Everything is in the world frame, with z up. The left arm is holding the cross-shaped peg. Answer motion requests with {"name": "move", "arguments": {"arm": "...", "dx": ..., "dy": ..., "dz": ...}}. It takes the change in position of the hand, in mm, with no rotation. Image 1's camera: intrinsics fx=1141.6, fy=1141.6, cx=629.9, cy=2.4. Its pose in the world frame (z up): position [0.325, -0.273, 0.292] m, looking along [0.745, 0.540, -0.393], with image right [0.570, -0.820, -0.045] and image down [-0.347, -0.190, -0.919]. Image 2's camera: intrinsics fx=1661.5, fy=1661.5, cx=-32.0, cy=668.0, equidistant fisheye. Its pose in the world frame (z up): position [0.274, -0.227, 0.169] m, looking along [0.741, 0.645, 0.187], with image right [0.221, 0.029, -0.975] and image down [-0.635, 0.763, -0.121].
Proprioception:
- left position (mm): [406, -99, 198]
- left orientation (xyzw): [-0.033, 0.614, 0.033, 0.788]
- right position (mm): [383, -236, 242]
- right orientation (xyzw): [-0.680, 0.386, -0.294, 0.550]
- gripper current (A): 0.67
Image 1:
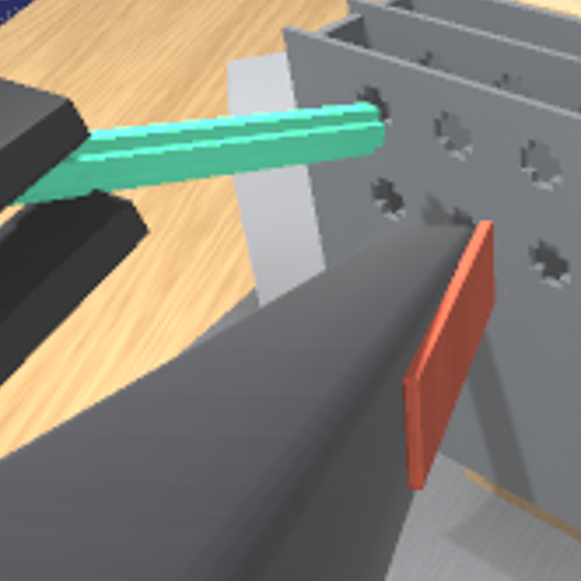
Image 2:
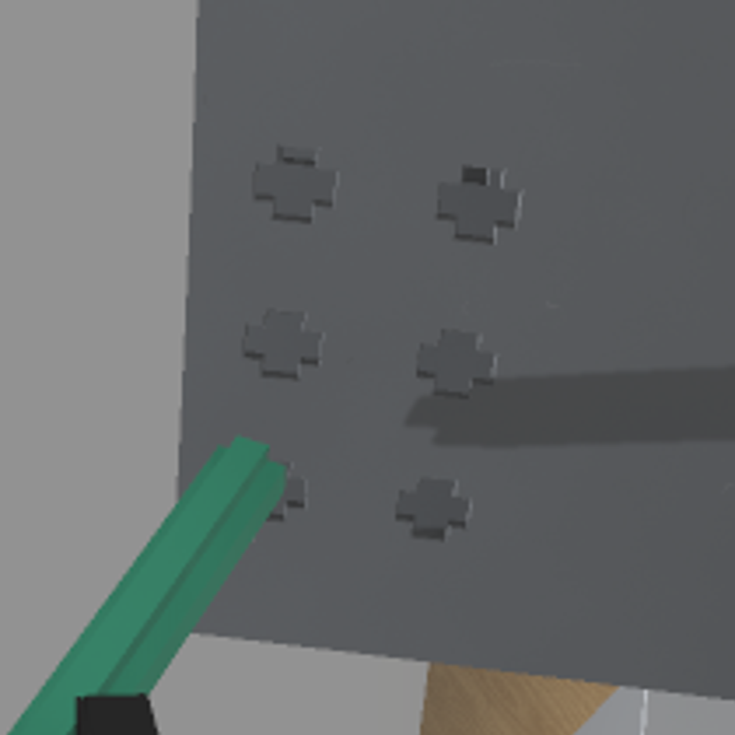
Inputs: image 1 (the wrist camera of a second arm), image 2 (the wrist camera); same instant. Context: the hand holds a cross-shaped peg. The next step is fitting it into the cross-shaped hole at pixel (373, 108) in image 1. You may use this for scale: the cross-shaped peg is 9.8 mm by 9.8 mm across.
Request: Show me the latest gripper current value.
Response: 0.67 A
